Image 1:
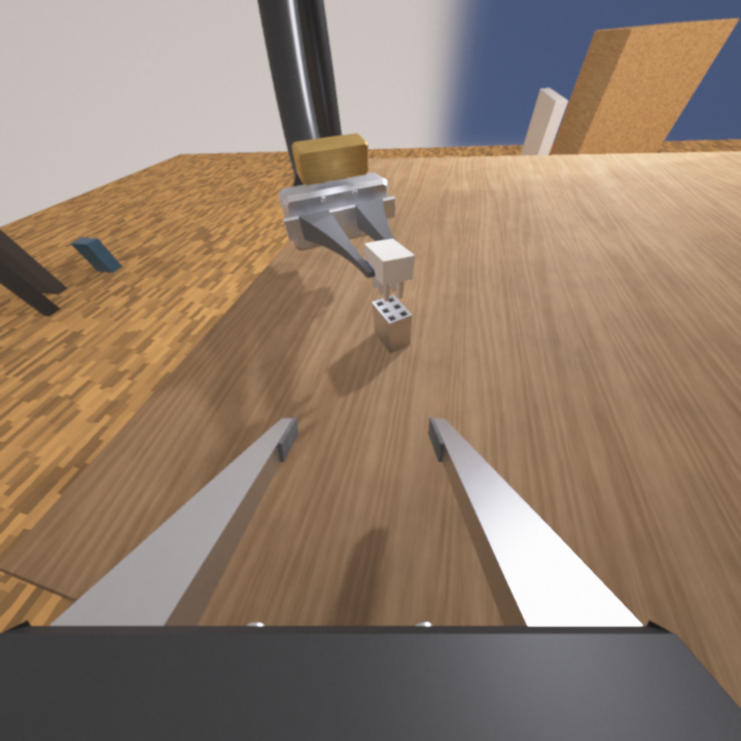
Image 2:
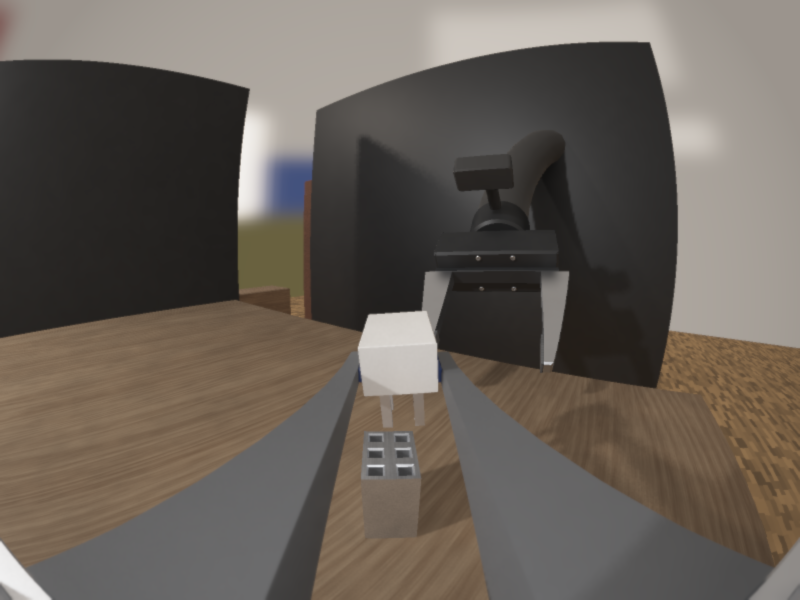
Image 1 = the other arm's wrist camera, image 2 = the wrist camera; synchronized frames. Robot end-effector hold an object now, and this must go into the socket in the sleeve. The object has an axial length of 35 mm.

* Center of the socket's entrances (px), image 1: (391, 308)
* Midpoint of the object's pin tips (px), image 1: (387, 292)
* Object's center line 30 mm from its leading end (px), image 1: (388, 256)
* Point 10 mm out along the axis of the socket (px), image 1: (391, 299)
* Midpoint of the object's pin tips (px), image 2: (403, 406)
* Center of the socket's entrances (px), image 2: (389, 452)
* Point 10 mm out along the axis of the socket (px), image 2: (389, 434)
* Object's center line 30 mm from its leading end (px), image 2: (398, 339)
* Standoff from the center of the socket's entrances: 21 mm
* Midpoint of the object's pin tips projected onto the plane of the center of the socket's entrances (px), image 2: (402, 448)
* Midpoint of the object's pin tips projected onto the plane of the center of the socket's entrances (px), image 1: (387, 312)
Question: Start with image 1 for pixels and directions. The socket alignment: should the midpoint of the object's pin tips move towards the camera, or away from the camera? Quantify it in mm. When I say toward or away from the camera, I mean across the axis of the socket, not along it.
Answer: Away, 6 mm
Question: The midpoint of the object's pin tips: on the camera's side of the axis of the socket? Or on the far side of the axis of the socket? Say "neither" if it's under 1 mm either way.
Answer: Camera's side
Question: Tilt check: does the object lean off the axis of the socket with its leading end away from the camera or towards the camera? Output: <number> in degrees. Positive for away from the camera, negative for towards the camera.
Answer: -6
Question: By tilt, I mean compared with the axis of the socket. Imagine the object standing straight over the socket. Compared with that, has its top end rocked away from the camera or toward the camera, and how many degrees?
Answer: Away from the camera, 6 degrees.
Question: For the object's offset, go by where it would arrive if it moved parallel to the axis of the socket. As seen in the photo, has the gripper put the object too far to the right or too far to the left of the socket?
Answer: It has put it too far to the left.
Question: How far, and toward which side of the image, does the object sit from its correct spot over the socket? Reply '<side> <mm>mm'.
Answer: left 4mm
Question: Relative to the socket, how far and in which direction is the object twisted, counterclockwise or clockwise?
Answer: It's twisted 3° clockwise.
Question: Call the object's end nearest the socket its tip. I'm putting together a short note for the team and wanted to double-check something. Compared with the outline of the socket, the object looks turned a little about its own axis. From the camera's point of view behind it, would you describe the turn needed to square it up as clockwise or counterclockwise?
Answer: Counterclockwise
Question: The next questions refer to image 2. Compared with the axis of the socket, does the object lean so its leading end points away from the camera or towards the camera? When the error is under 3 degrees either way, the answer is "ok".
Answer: Away
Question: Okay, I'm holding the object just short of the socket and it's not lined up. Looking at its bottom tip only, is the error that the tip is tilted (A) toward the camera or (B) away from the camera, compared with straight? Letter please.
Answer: B
